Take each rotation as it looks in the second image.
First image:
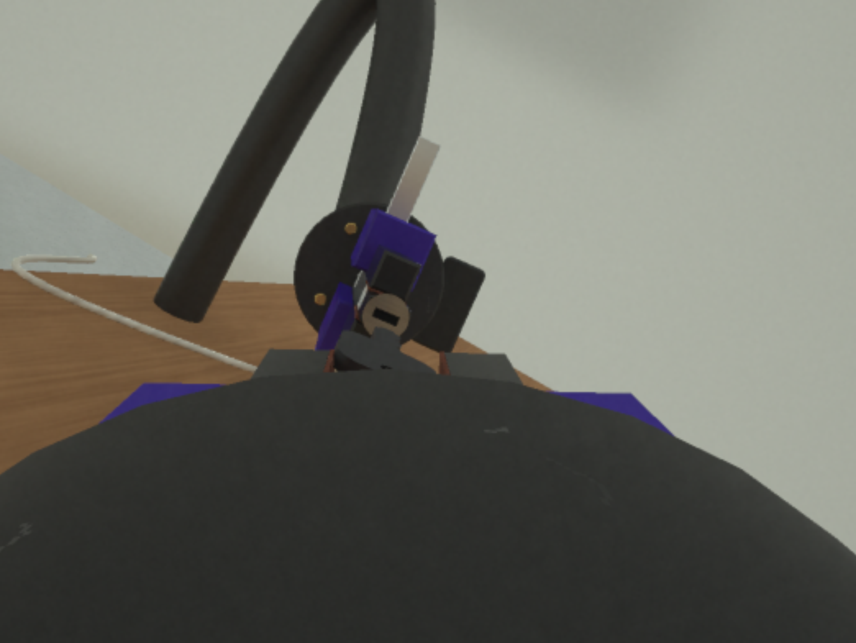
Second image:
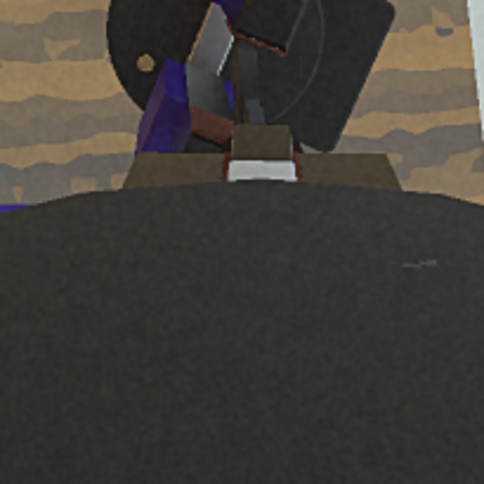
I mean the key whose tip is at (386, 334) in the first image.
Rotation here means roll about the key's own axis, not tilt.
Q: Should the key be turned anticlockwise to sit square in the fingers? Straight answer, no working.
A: no
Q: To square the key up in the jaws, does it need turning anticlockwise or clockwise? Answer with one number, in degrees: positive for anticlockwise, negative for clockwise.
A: -23
